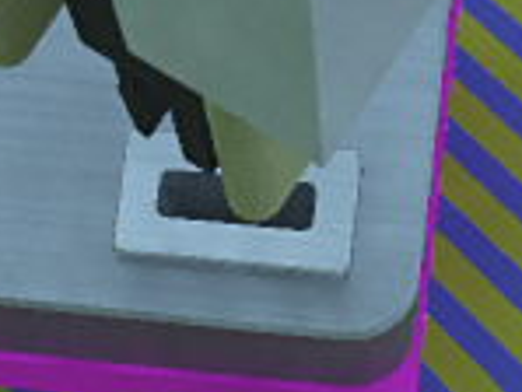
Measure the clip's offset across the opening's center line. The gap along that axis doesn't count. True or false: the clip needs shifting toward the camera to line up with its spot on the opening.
False
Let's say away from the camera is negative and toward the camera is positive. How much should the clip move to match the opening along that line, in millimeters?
-3.3 mm
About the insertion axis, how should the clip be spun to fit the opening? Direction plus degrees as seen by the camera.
CCW 26.2°
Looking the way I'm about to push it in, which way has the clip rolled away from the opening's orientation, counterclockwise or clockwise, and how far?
Clockwise, 26.2°.
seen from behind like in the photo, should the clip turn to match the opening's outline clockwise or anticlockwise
anticlockwise
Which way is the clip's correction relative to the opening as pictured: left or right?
Right
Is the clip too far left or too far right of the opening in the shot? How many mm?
Left, 1.5 mm
